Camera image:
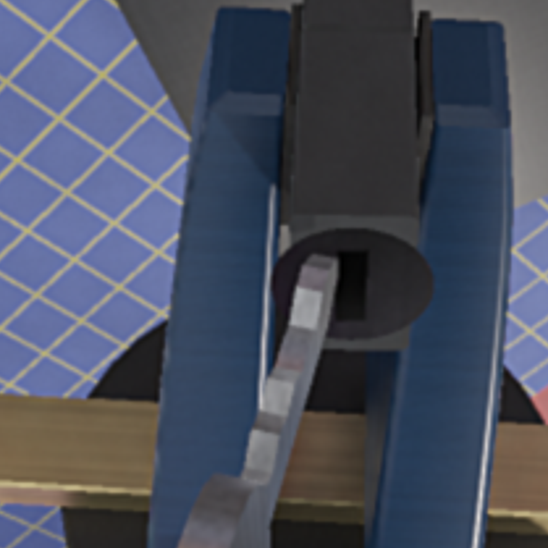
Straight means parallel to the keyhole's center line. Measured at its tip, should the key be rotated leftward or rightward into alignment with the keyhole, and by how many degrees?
Leftward, 12.1°

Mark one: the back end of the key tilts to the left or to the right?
left

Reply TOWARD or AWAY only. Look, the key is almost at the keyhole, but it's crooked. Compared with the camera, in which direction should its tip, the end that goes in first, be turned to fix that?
AWAY

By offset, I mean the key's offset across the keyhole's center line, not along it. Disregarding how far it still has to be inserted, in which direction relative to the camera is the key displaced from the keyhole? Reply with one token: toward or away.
toward

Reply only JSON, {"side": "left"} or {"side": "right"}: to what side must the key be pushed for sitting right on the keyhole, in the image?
{"side": "right"}

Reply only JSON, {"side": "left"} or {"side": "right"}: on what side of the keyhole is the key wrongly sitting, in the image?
{"side": "left"}

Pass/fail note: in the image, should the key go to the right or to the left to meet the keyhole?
To the right
